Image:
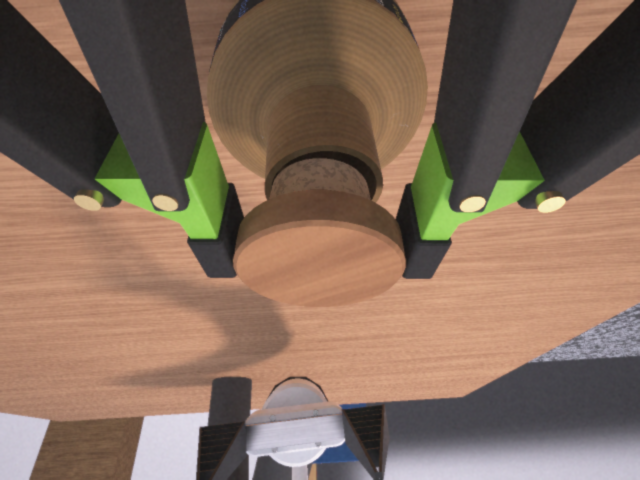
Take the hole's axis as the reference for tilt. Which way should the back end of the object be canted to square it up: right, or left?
It should be canted right.
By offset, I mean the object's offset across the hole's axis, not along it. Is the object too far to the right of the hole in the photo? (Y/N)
N
